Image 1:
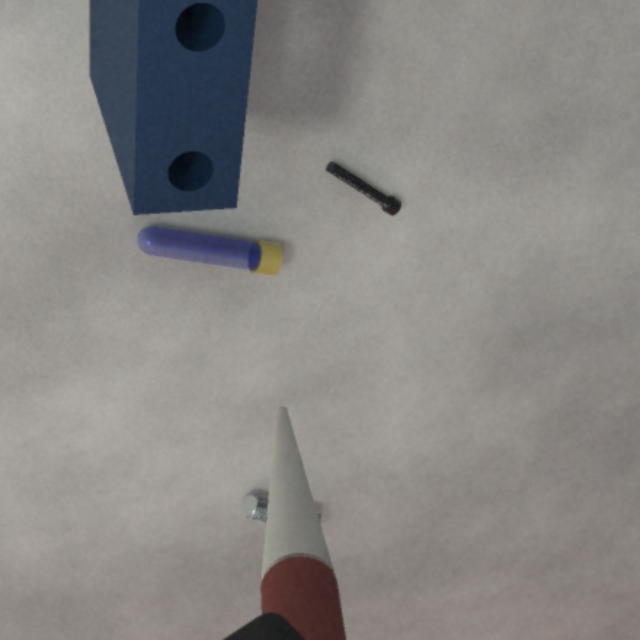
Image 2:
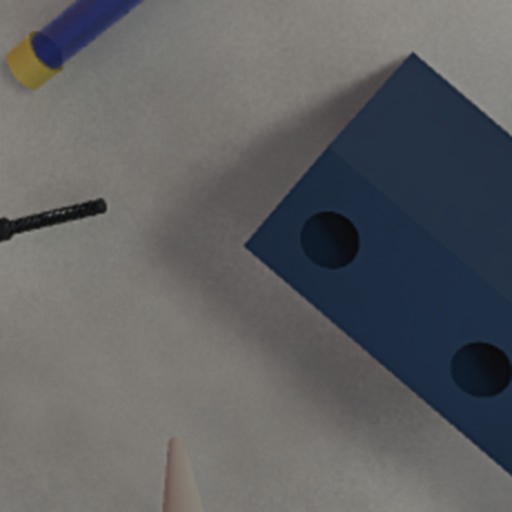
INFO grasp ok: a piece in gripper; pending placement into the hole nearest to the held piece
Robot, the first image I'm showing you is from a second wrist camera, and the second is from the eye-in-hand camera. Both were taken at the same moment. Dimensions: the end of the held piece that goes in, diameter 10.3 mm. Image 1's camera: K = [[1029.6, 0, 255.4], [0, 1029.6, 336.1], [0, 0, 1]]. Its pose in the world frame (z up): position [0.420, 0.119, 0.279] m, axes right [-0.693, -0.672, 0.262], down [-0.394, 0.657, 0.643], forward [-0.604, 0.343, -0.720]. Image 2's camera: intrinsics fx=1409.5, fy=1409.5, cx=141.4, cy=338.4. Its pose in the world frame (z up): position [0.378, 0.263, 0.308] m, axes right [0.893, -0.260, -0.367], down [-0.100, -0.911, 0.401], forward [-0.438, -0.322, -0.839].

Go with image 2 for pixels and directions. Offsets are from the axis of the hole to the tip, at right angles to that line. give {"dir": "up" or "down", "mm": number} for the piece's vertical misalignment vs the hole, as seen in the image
{"dir": "up", "mm": 1.2}
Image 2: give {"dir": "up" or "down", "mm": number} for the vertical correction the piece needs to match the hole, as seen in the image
{"dir": "down", "mm": 1.2}
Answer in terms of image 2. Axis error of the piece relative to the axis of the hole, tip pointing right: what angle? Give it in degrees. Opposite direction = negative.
-23
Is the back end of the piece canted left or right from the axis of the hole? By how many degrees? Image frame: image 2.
right, 23°
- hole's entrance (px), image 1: (190,171)
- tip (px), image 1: (281,411)
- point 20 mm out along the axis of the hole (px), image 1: (210,218)
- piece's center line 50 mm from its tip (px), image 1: (298,579)
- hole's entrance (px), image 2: (329,240)
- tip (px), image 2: (176,443)
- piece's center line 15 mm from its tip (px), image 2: (181,499)
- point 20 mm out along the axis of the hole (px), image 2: (299,280)
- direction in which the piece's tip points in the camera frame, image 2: [-0.02, -0.40, 0.92]
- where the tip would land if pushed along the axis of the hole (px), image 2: (332,234)
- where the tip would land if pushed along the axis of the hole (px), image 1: (186,173)
